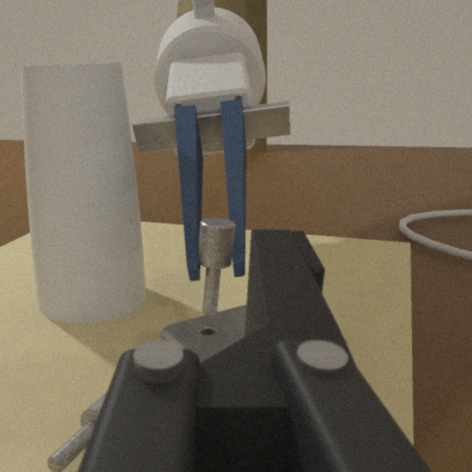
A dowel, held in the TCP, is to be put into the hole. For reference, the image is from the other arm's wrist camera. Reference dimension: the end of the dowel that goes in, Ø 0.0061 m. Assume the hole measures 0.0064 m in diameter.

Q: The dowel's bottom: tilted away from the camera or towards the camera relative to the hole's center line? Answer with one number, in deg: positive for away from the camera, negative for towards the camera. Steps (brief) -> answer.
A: Bottom at (209, 313)
30 mm back along its center line: (215, 244)
If it were straight, that would be at (207, 244)
The difference has a component of 0.2 px away from the camera
At about 0.81 px/mm, that's 0.2 / 0.81 = 0.2 mm
Its back end leans asin(0.2 / 30) = 0° that way
=> 0
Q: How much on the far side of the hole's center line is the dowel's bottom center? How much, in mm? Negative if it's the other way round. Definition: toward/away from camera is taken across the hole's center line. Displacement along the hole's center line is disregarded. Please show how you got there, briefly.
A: Bottom at (209, 313), hole at (207, 331)
Gap along the axis ≈ 7.0 mm
Pushed straight in, it lands at (209, 329)
Its miss has a component of 2.0 px away from the camera
Scale that way ≈ 1.14 px/mm
Offset = 2.0 / 1.14 = 1.8 mm
=> +1.8
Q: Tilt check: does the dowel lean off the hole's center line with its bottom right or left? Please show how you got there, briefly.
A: Bottom at (209, 313)
30 mm back along its center line: (215, 244)
If it were straight, that would be at (207, 244)
The difference has a component of 8.2 px right
At about 2.55 px/mm, that's 8.2 / 2.55 = 3.2 mm
Its back end leans asin(3.2 / 30) = 6° that way, so its bottom points left
=> Left
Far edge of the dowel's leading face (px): (209, 311)
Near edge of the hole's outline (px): (207, 334)
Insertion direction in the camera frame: [0.03, 0.96, 0.29]
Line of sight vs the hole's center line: 62 degrees
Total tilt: 6 degrees
